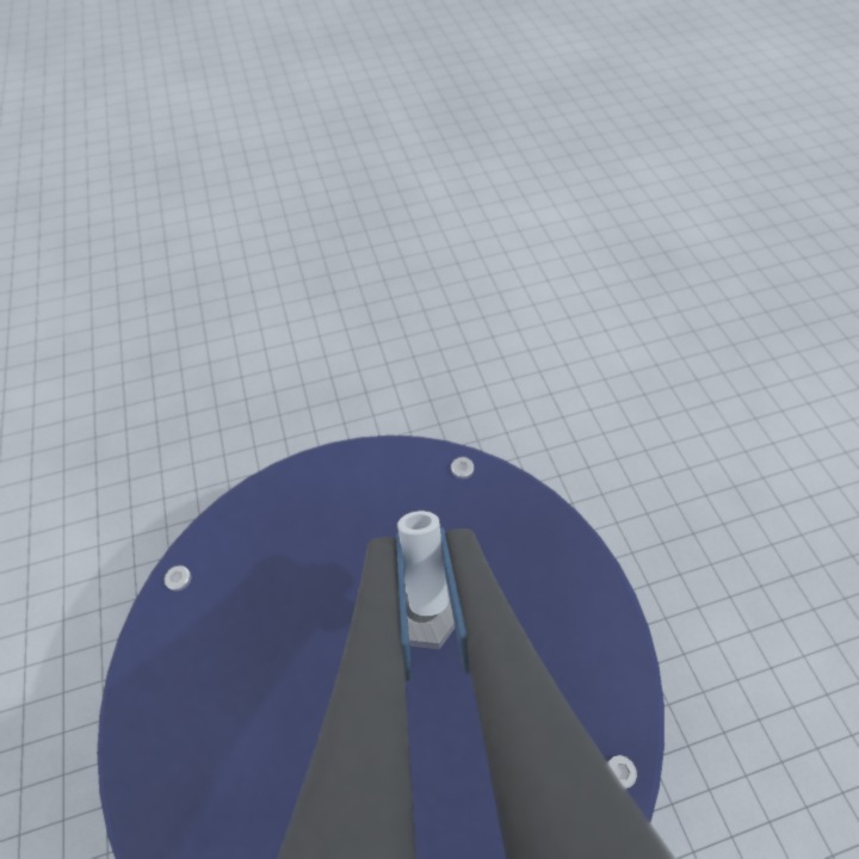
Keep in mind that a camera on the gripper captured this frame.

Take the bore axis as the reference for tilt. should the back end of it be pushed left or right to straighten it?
right

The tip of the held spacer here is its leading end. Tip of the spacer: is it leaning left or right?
Right.

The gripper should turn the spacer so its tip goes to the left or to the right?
So the tip goes to the left.

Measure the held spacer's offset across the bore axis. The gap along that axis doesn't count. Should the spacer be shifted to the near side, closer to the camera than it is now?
No

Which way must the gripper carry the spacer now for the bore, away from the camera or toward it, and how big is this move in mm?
Away from the camera, 4.3 mm.

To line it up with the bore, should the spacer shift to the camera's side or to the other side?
the other side

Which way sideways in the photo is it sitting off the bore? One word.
right

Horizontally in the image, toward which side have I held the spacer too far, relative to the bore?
The right.

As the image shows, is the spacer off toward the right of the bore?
Yes

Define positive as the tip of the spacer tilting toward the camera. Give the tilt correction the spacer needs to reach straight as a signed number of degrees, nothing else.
-33

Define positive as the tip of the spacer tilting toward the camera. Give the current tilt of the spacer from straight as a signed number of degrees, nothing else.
33
